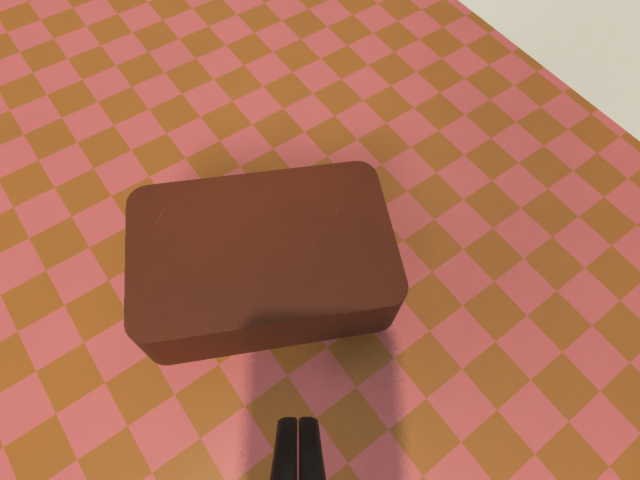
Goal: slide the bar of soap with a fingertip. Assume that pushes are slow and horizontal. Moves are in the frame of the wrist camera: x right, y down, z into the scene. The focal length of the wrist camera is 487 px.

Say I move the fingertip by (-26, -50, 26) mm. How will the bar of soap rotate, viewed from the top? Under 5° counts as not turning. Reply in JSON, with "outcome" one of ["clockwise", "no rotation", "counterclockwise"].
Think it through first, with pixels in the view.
The push goes from (297, 423) to (214, 227).
In the view, it goes mostly up.
The center of mass is at (264, 259). Projected to the push's height, it's at (263, 249).
The push's line passes left of the center of mass.
Pushing up, left of the center of mass, turns it clockwise.
Answer: {"outcome": "clockwise"}
